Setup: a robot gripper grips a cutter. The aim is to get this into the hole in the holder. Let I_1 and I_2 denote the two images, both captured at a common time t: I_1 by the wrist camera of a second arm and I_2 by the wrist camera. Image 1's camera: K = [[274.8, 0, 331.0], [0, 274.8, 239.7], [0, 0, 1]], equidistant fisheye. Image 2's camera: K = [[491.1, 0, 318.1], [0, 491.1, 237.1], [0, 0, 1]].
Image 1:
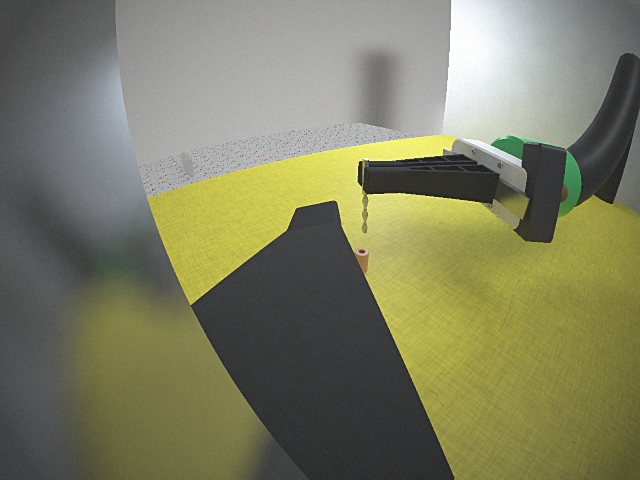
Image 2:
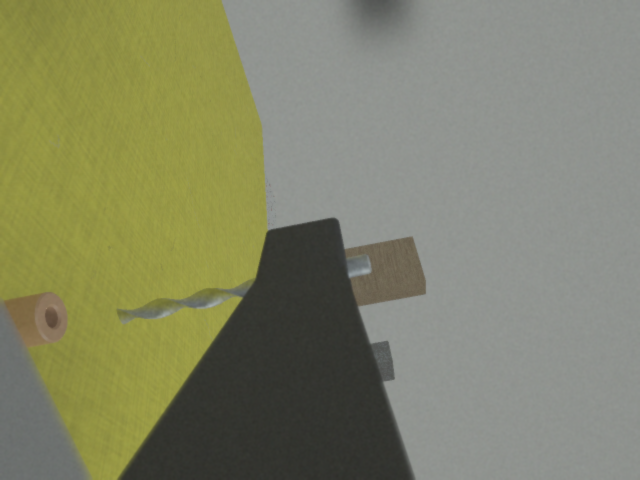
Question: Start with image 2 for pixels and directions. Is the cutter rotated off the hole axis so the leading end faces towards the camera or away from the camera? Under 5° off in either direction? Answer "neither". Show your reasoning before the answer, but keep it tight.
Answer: If it were straight, the cutter would be seen about 63° from end-on
It's seen about 66° from end-on
Its tail end leans 66 - 63 = 3° away from the camera, so its leading end points towards the camera
=> neither
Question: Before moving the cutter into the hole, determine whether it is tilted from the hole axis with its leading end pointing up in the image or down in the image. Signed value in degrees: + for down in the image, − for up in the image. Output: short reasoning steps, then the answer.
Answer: Leading end at (120, 316)
50 mm back along its center line: (346, 268)
If it were straight, that would be at (347, 274)
The difference has a component of 6.1 px up in the image
At about 4.72 px/mm, that's 6.1 / 4.72 = 1.3 mm
Its tail end leans asin(1.3 / 50) = 1° that way, so its leading end points down in the image
=> +1
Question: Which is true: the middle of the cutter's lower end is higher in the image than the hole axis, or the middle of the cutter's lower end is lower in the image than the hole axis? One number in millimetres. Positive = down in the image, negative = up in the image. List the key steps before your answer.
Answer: Leading end at (120, 316), hole at (53, 316)
Gap along the axis ≈ 15.2 mm
Pushed straight in, it lands at (54, 328)
Its miss has a component of 12.2 px down in the image
Scale that way ≈ 4.58 px/mm
Offset = 12.2 / 4.58 = 2.7 mm
=> +2.7
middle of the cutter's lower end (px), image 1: (364, 232)
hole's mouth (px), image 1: (361, 251)
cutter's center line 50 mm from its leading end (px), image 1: (365, 166)
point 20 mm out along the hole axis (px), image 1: (363, 228)
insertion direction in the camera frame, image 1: [-0.01, 0.84, 0.54]
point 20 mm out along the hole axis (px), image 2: (140, 300)
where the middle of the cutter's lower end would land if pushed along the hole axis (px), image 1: (362, 249)
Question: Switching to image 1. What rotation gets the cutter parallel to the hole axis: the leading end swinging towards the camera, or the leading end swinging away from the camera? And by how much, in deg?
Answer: towards, 1°
